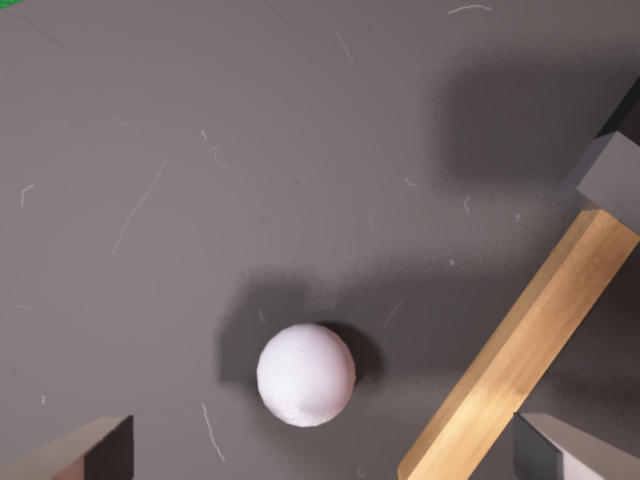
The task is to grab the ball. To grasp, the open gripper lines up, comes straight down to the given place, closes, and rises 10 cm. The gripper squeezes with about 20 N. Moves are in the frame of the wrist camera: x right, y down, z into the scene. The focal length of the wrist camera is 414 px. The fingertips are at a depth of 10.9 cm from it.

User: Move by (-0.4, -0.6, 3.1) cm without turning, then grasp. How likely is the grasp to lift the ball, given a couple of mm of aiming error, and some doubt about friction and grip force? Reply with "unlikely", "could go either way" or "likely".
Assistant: could go either way

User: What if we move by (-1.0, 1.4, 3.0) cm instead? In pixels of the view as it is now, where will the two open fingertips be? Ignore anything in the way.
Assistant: (145, 441) and (441, 439)
